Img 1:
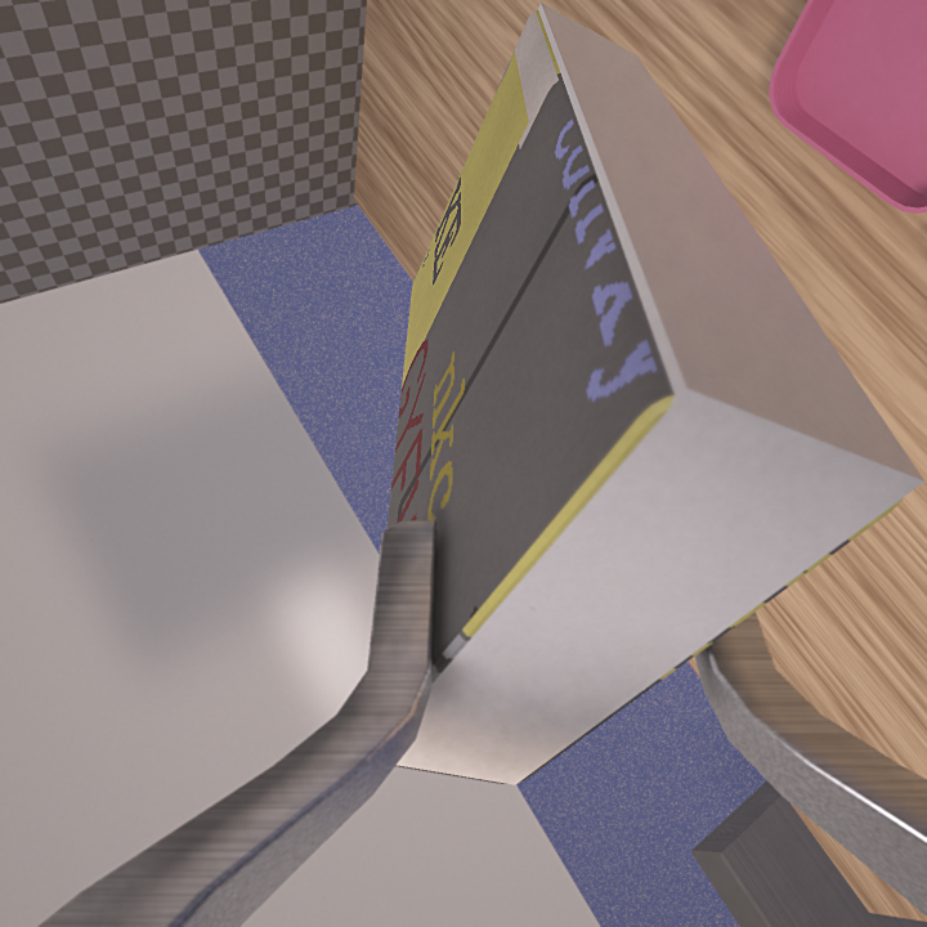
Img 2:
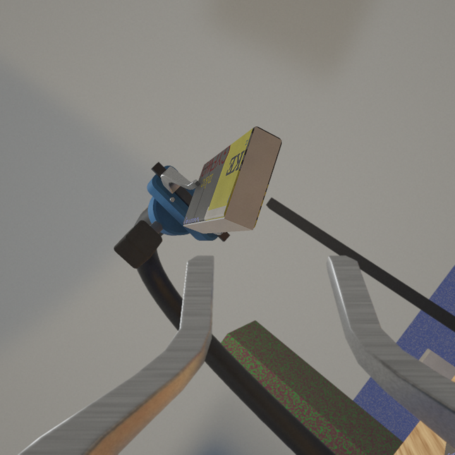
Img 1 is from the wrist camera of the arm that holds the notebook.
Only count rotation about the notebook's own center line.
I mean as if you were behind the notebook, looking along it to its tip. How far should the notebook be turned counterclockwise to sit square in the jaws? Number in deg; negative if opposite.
24
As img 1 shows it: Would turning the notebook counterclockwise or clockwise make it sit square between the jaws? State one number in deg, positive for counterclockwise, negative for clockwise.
24
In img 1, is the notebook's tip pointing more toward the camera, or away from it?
away
